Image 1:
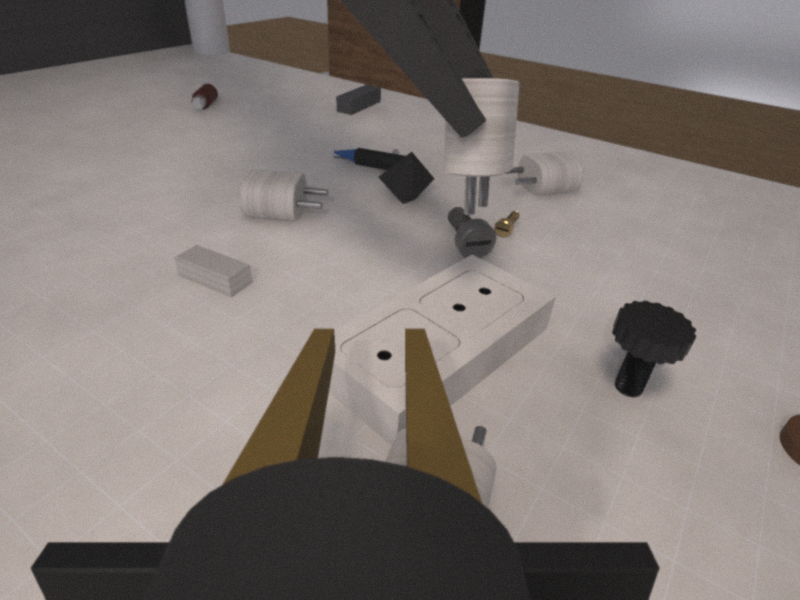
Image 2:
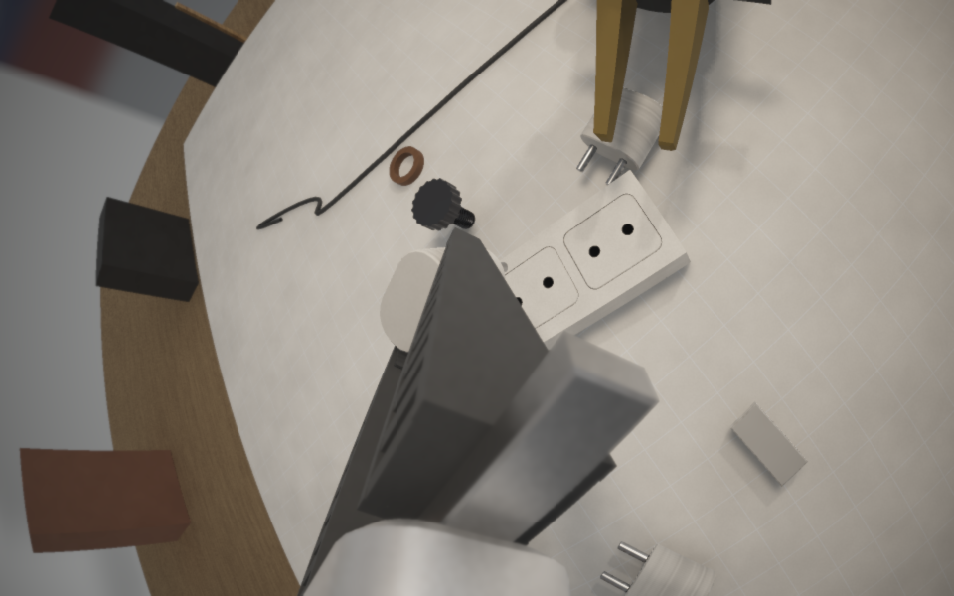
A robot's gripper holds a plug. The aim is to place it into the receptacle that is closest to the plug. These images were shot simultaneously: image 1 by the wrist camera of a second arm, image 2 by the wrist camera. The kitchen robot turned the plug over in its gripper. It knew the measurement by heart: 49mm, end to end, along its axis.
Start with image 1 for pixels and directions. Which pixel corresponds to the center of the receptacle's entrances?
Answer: [472, 299]

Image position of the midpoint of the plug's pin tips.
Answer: [476, 210]

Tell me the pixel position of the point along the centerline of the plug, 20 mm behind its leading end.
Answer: [479, 160]

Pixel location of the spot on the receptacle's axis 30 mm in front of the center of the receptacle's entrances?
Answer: [481, 241]

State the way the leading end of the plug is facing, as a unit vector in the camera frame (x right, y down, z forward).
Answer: [-0.01, 0.94, 0.35]

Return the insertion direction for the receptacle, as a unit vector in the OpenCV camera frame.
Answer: [-0.05, 0.80, 0.59]

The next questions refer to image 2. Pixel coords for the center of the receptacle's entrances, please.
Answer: [532, 292]

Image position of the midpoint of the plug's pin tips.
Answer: [492, 286]

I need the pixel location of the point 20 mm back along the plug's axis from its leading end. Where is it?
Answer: [464, 292]

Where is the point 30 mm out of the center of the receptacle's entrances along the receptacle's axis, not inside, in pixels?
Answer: [502, 281]

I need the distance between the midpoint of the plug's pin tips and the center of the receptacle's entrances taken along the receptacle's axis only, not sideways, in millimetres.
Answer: 43

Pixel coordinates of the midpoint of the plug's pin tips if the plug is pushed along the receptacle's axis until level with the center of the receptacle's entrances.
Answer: [536, 300]

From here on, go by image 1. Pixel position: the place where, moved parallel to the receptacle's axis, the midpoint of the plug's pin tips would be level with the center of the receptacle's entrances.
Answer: [463, 294]

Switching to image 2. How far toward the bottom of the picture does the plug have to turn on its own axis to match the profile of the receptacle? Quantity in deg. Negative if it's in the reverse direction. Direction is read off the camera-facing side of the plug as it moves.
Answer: 20

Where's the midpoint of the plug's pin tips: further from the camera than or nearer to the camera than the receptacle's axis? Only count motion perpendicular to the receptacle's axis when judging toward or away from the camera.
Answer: Nearer

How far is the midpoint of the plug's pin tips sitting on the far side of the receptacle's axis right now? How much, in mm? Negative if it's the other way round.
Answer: -4

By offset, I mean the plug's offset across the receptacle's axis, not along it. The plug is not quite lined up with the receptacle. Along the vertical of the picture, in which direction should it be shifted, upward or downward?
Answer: Upward

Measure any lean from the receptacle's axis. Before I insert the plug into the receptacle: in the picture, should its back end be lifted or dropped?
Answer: Lifted

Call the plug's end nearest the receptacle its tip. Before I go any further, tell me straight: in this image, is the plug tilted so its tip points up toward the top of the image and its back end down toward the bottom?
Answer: Yes

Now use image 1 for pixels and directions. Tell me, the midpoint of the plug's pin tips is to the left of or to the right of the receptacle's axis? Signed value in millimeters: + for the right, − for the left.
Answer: -4

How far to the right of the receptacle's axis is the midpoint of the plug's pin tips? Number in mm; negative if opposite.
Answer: -4
